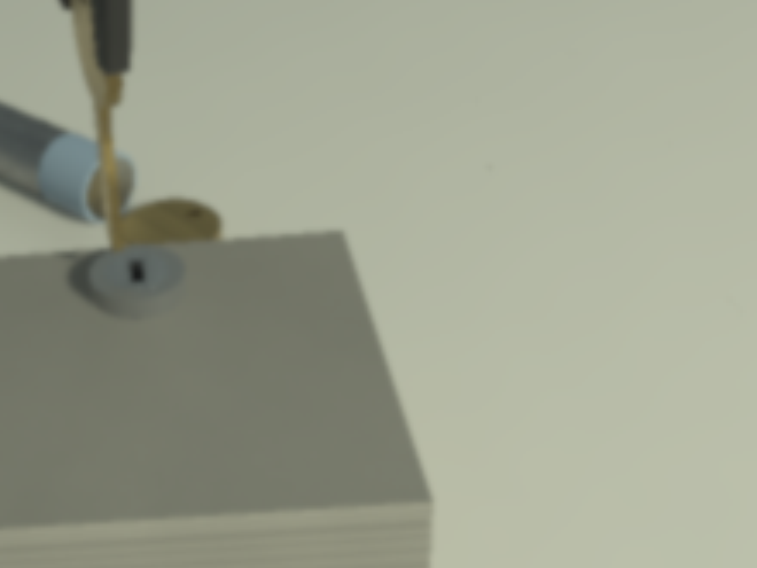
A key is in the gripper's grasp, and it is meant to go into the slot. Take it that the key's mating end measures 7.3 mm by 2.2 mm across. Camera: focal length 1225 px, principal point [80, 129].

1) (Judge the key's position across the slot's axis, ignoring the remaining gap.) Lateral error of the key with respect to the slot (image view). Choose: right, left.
Left
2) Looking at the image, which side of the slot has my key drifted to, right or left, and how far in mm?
Left, 3.7 mm
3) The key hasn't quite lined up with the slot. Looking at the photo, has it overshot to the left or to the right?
It has overshot to the left.
